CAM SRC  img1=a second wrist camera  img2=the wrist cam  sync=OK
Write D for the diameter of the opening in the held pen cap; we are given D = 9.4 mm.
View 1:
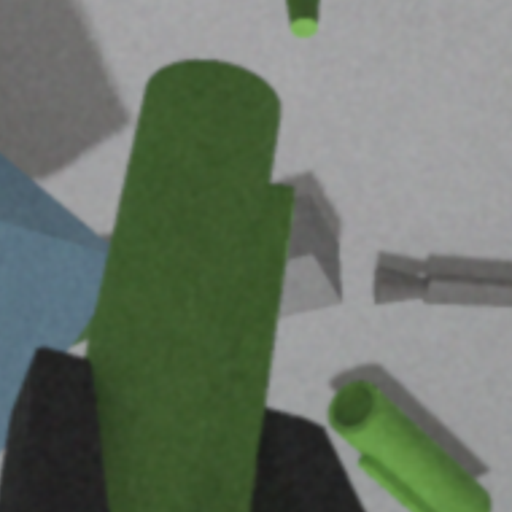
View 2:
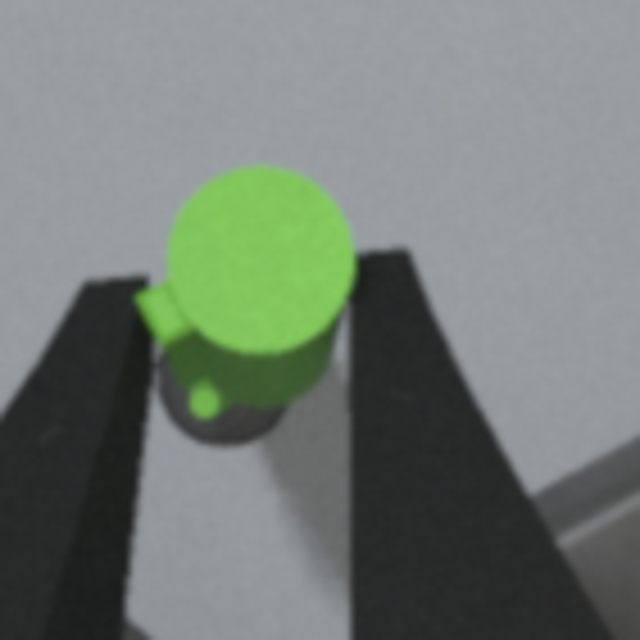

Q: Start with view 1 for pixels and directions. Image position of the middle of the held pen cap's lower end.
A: [212, 99]

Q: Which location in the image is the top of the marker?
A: [304, 28]

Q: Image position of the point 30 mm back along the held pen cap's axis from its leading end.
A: [156, 390]

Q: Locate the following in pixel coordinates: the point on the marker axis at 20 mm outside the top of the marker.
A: [311, 187]

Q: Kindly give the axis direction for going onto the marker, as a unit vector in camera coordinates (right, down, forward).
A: [0.13, -0.70, 0.70]

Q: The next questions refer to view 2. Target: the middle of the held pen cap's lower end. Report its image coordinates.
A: [264, 335]

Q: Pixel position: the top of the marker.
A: [204, 404]

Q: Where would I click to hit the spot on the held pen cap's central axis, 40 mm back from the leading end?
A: [261, 272]

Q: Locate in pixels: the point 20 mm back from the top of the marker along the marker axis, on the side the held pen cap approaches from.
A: [183, 431]

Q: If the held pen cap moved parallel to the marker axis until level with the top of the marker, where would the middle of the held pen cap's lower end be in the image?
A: [268, 329]

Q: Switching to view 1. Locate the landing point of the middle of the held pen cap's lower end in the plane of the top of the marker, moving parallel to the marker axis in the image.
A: [213, 53]

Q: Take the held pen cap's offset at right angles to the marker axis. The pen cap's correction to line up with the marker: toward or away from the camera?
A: Toward

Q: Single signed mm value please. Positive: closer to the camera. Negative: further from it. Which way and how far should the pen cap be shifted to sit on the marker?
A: 3

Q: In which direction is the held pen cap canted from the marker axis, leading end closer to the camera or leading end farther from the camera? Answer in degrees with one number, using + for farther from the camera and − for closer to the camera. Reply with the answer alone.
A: -8
